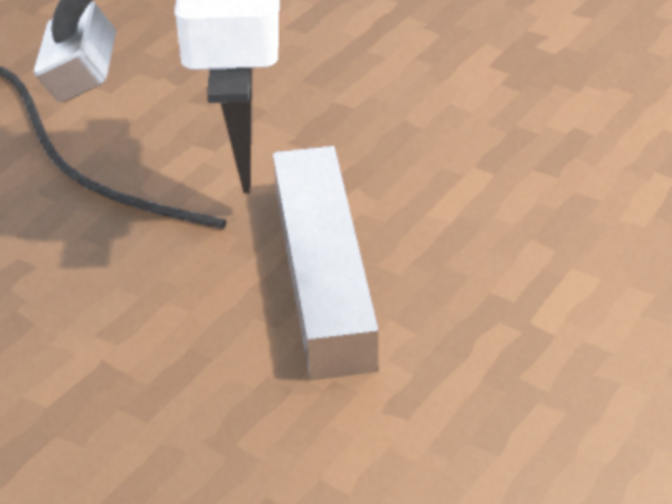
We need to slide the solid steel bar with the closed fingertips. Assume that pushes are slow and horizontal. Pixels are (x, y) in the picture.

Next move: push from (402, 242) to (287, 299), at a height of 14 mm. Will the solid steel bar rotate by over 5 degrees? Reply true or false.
true
